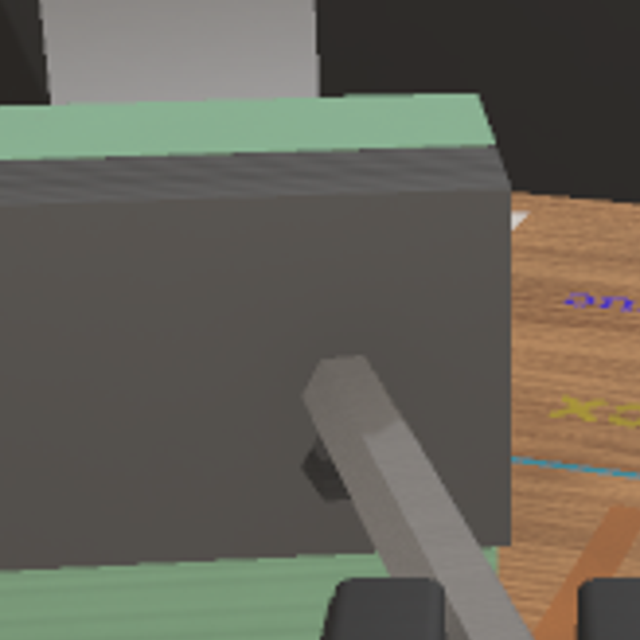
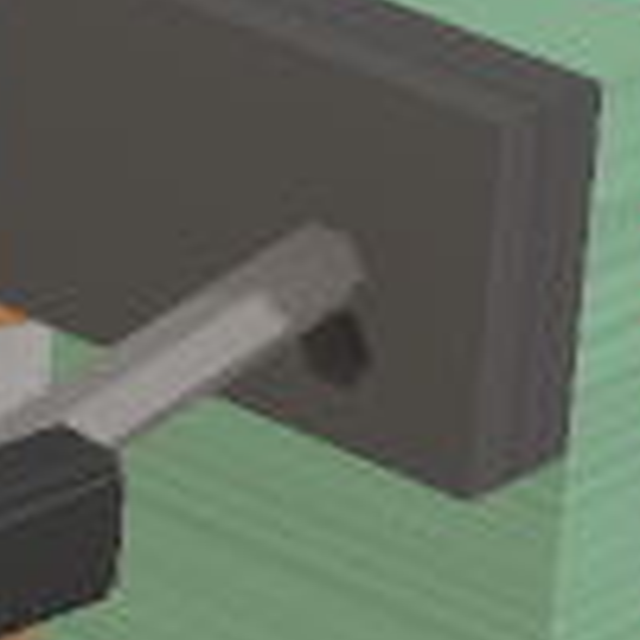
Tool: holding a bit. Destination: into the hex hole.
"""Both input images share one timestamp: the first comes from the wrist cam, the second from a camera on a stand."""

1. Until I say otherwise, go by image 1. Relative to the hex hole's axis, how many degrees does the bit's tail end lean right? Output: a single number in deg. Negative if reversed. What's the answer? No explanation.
9

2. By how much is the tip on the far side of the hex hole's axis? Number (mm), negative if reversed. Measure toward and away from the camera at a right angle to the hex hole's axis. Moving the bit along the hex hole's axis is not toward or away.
-8

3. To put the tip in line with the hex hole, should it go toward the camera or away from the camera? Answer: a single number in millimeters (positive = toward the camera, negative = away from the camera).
-8
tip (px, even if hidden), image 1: [342, 390]
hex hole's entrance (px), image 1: [344, 465]
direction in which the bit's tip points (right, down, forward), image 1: [-0.27, -0.46, 0.84]
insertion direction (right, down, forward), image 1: [-0.11, -0.48, 0.87]
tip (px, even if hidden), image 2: [328, 263]
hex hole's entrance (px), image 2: [334, 345]
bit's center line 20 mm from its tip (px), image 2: [203, 343]
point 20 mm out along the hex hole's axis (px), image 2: [177, 416]
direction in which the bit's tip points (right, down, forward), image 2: [0.44, -0.28, 0.85]
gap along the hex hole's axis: 2 mm
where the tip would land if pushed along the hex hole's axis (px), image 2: [342, 257]
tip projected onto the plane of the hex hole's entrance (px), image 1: [342, 382]
